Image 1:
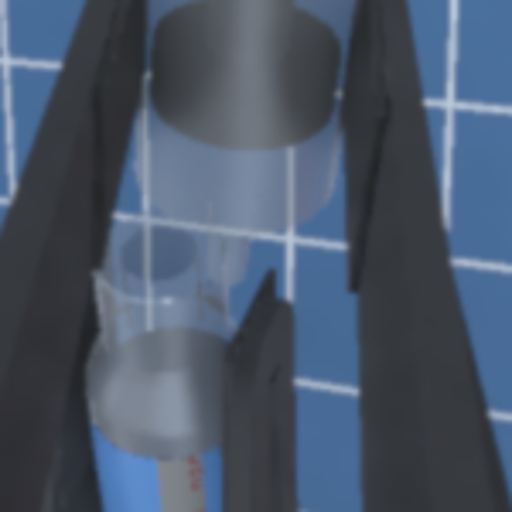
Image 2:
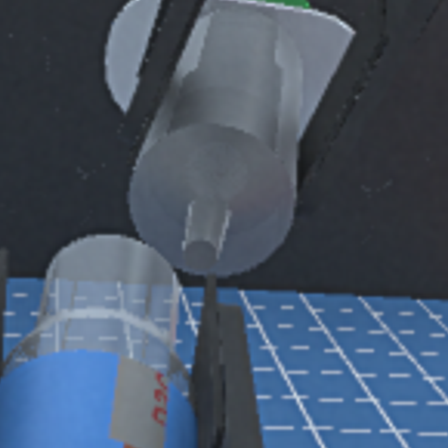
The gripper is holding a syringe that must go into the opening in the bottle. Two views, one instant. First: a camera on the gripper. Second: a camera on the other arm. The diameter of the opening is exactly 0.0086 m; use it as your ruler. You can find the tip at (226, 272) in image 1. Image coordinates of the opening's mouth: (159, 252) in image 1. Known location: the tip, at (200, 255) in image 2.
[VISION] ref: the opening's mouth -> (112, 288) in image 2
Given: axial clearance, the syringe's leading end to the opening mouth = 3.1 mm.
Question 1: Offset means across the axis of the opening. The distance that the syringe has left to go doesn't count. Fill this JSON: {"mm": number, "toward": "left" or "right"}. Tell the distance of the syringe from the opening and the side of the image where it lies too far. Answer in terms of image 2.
{"mm": 9.2, "toward": "right"}
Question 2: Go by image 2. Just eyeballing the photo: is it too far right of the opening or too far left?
It's too far right.
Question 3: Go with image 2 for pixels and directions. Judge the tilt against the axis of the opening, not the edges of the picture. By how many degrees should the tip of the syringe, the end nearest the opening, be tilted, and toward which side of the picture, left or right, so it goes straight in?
4° to the right
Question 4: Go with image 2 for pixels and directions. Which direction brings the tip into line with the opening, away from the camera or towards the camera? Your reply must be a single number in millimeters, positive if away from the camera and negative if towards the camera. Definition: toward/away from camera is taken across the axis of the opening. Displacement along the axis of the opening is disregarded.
+3.5
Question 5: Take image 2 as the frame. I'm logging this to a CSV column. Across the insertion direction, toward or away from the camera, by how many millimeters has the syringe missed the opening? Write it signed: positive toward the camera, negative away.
3.5
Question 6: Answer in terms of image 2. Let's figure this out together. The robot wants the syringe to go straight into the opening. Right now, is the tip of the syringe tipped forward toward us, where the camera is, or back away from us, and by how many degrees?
Forward toward us, 6 degrees.
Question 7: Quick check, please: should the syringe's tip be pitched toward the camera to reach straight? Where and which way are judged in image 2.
No
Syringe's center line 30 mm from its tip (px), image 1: (249, 27)
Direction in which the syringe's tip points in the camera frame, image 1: [-0.10, 0.84, 0.53]
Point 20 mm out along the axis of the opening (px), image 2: (126, 192)
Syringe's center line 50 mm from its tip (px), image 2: (232, 93)
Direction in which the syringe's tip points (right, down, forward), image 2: [-0.11, 0.56, -0.82]
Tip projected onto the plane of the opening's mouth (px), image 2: (199, 271)
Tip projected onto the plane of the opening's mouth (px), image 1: (227, 293)
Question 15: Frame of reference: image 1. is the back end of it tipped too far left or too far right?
right
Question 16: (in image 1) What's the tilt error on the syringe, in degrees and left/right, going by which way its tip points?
6° left
